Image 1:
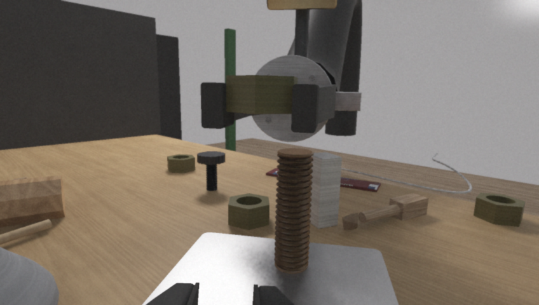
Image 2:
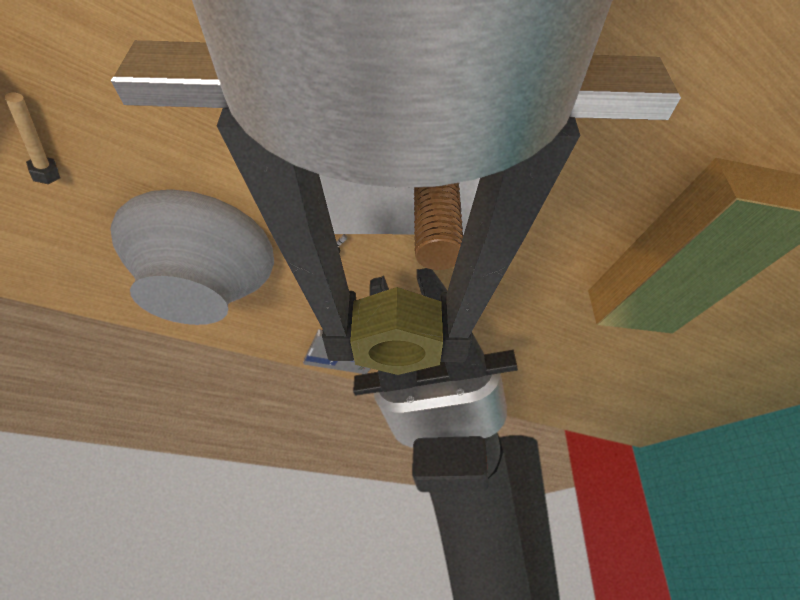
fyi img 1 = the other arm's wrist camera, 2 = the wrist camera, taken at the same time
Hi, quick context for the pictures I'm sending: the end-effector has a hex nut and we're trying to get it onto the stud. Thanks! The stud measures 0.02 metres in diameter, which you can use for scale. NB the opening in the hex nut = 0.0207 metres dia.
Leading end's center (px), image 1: x=262, y=111
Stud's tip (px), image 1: x=295, y=151
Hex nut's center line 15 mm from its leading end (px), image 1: x=263, y=80
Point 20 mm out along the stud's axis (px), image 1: x=296, y=113
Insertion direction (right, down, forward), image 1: [-0.02, 0.98, 0.20]
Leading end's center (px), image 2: x=397, y=313
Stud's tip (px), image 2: x=439, y=256
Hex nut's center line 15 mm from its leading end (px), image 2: x=397, y=349
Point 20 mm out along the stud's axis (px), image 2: x=441, y=299
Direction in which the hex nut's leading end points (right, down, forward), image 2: [0.00, -0.84, 0.54]
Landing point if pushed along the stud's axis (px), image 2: x=398, y=269
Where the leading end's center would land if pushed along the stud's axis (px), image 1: x=262, y=152
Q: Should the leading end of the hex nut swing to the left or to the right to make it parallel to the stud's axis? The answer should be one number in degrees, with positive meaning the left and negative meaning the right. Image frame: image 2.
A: 0
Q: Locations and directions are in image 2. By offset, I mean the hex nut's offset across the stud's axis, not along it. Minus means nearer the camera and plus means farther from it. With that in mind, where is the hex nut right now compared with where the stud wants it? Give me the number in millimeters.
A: +8.3 mm
